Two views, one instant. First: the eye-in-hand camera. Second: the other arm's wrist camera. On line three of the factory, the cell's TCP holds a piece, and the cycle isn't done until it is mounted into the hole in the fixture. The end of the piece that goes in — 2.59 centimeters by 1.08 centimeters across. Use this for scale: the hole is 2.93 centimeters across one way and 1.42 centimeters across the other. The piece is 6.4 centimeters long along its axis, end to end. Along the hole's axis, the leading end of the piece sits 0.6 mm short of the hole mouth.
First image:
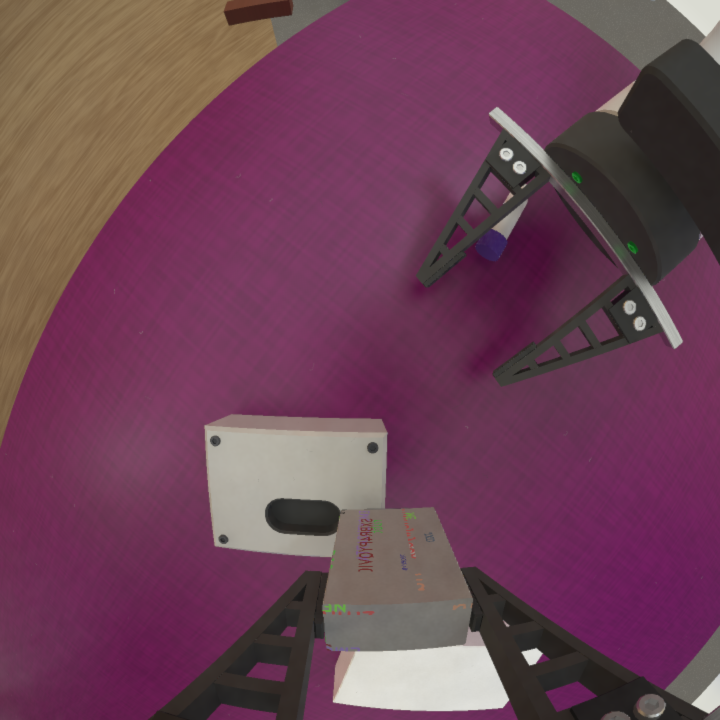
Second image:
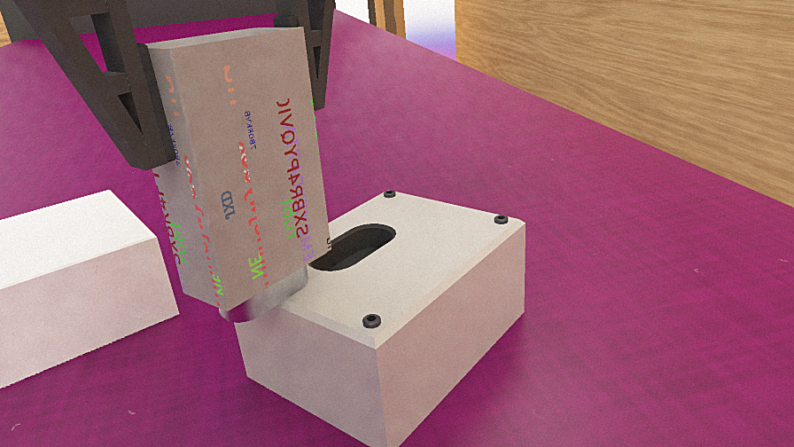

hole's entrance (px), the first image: [303, 517]
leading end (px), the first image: [386, 519]
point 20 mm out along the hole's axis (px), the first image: [295, 540]
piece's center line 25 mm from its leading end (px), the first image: [390, 551]
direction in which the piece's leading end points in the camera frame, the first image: [0.03, 0.00, 1.00]
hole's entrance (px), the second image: [352, 245]
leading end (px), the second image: [266, 297]
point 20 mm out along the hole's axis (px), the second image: [344, 182]
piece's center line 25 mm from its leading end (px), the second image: [249, 206]
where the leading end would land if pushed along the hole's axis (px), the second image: [267, 299]
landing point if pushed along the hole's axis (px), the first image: [386, 519]
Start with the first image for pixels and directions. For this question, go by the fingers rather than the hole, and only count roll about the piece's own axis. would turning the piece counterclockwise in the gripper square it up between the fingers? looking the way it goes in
no
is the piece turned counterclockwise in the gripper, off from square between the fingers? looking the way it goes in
yes
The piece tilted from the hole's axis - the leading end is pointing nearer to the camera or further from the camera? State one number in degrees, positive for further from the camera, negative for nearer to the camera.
-1
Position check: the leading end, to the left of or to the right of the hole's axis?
right
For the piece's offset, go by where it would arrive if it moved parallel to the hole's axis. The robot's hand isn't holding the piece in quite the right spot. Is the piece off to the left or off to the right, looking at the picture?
It's off to the right.
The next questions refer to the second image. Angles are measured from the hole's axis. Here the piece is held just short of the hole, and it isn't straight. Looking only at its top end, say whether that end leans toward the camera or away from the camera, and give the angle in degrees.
Away from the camera, 2°
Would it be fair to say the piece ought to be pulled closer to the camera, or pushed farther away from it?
pushed
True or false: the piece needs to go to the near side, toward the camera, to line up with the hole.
False
